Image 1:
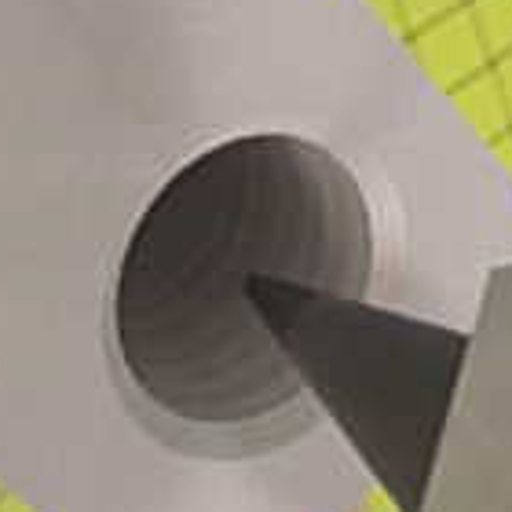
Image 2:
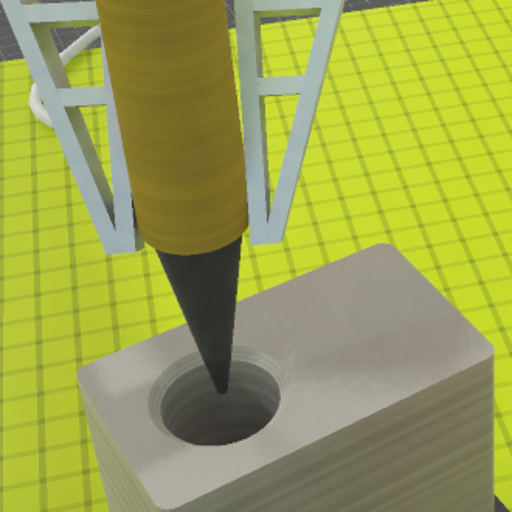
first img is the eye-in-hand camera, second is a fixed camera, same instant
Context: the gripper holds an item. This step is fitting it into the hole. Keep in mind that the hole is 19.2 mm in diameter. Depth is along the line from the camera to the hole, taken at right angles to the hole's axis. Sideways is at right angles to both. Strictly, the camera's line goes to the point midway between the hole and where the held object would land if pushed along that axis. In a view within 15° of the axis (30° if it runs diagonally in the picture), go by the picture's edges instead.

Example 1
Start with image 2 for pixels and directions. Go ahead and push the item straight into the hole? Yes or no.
Yes. It's lined up and straight, so push it straight in.
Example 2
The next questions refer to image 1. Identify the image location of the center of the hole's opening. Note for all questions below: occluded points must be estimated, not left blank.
[262, 286]
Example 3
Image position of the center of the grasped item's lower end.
[253, 285]
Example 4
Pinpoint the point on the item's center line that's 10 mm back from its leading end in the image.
[333, 342]
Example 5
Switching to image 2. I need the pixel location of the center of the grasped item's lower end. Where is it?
[222, 390]
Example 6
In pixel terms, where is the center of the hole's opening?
[219, 394]
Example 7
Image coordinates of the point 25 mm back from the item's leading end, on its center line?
[203, 270]
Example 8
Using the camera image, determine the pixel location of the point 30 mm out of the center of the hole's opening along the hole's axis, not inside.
[196, 248]
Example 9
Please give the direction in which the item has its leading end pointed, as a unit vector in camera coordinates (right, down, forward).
[0.01, 0.82, 0.57]
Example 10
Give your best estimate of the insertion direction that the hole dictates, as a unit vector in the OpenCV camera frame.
[0.01, 0.82, 0.57]
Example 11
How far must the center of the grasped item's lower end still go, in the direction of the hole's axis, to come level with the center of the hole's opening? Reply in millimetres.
0.2 mm
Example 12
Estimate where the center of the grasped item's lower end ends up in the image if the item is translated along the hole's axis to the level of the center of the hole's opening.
[222, 391]
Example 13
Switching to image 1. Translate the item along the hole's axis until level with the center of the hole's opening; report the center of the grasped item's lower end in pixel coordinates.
[252, 284]
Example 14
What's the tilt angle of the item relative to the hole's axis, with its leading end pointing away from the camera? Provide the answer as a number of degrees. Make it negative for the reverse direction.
0
